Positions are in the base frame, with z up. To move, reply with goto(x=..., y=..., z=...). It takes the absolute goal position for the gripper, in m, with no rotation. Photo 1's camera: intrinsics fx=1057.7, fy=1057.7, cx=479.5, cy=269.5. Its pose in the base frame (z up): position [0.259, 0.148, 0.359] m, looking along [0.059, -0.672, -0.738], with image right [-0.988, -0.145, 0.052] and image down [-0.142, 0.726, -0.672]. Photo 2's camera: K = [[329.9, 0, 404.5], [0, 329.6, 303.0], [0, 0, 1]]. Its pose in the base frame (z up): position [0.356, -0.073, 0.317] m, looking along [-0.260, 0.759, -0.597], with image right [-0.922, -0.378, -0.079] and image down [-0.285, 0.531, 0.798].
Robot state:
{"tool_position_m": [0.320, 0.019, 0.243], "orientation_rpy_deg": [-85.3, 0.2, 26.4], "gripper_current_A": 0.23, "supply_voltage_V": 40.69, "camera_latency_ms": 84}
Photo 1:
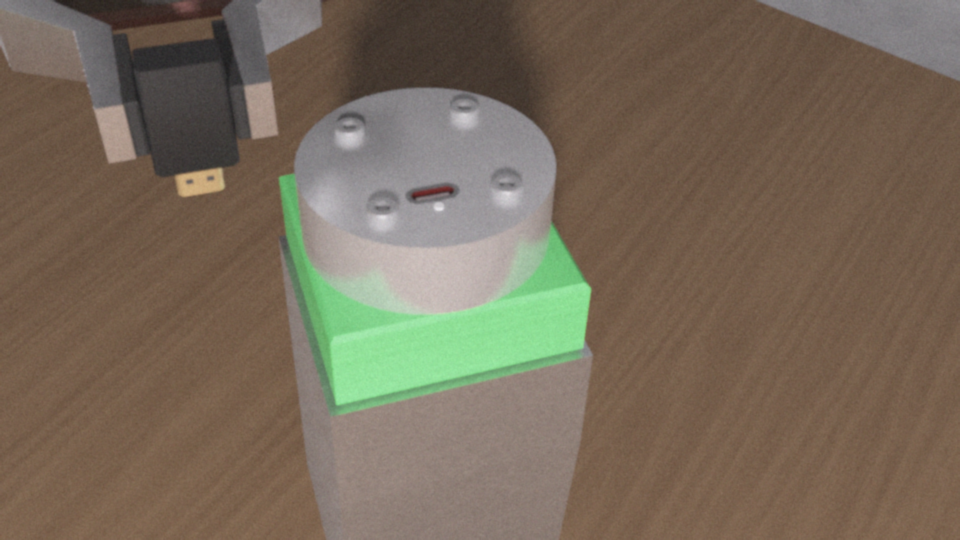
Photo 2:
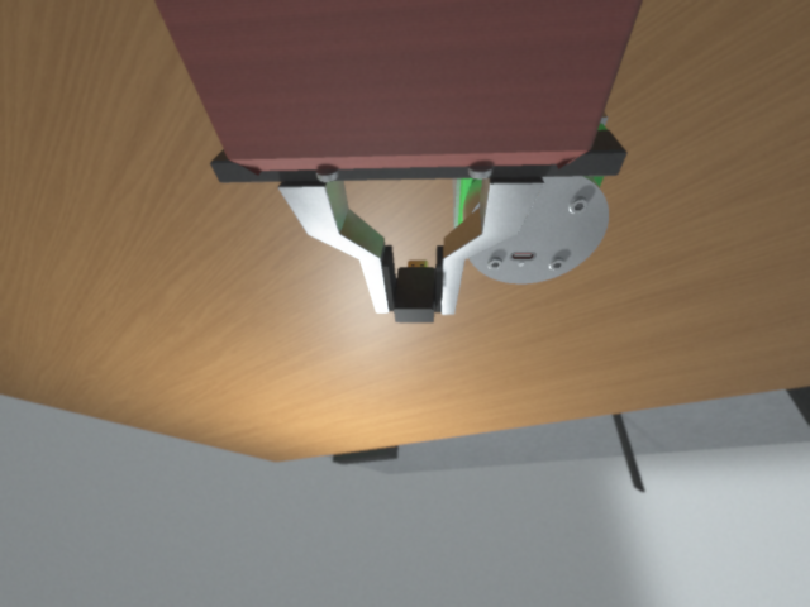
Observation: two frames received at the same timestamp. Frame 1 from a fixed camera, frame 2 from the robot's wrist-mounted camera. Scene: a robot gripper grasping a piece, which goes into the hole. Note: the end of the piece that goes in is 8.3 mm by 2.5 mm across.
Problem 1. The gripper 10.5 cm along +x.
goto(x=0.425, y=0.019, z=0.243)

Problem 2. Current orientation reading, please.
[-85.3, 0.2, 26.4]

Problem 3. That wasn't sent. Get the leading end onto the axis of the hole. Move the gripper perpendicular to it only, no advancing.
goto(x=0.281, y=0.003, z=0.243)
